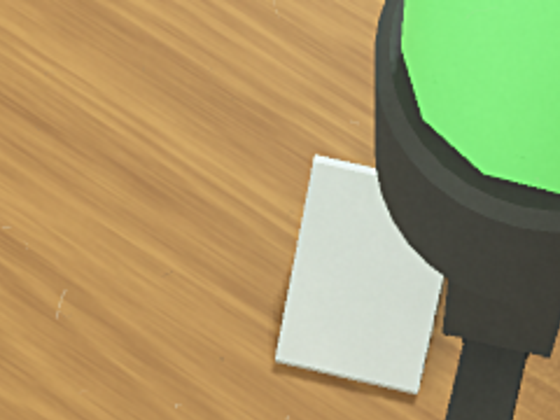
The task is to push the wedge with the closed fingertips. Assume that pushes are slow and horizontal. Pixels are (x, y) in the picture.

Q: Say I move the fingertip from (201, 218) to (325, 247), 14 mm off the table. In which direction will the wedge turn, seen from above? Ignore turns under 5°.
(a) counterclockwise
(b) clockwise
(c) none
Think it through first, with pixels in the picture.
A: In the picture, it goes mostly right.
The center of mass is at (373, 260).
The push's line passes through the center of mass.
Pushing right, through the center of mass, slides it with almost no turn.
Answer: c
